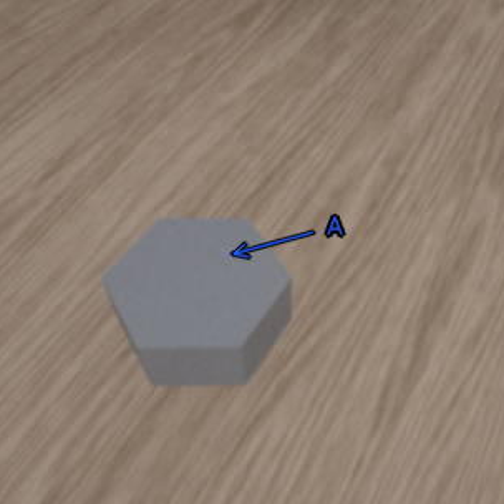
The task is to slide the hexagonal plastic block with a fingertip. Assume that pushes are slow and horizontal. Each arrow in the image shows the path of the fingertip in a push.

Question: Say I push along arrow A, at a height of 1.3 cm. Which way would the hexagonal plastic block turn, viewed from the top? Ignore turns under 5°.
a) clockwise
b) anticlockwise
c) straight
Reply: b
